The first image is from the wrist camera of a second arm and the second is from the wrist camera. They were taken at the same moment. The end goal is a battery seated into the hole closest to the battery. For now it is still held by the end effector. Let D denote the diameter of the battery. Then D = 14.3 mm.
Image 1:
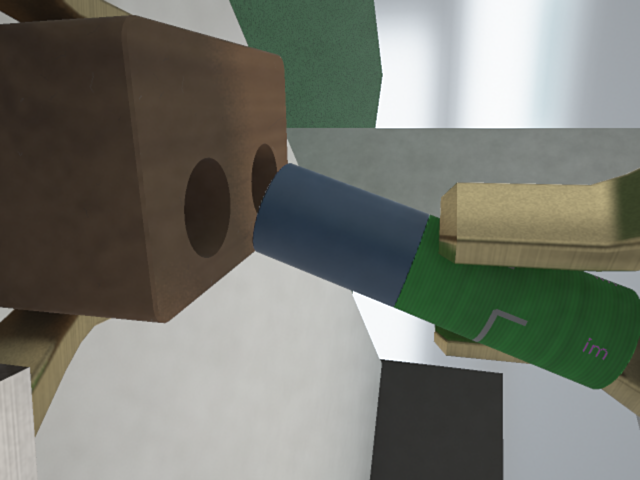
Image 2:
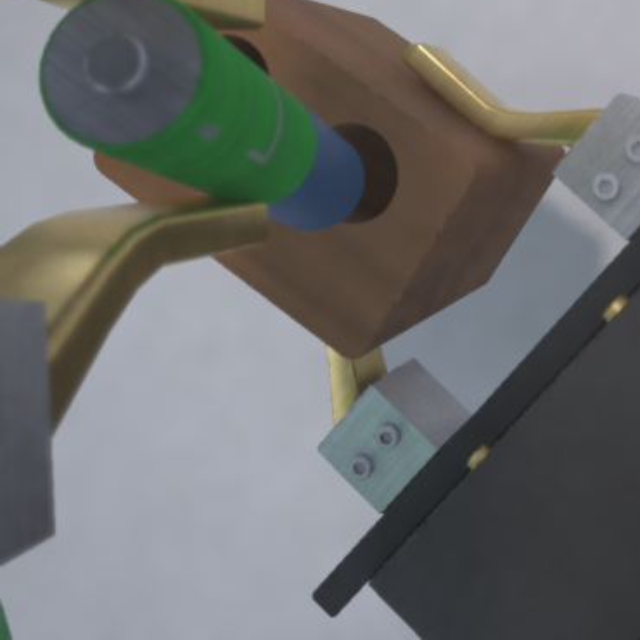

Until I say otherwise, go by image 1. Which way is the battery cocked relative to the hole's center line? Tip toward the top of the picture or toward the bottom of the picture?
Up
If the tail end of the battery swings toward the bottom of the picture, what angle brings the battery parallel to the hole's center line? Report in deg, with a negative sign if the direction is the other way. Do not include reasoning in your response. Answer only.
-18.7
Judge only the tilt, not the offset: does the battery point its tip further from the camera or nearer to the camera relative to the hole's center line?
Nearer
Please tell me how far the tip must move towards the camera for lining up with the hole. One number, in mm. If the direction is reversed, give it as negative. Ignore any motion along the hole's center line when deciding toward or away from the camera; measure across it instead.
-0.2
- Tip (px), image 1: [273, 207]
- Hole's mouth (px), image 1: [209, 208]
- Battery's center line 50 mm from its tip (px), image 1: [611, 338]
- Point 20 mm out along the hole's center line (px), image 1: [335, 212]
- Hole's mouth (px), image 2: [351, 173]
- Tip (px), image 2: [314, 180]
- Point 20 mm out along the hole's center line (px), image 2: [278, 182]
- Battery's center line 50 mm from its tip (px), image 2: [122, 67]
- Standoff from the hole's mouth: 10.4 mm
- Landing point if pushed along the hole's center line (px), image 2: [350, 176]
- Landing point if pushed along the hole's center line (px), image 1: [209, 205]
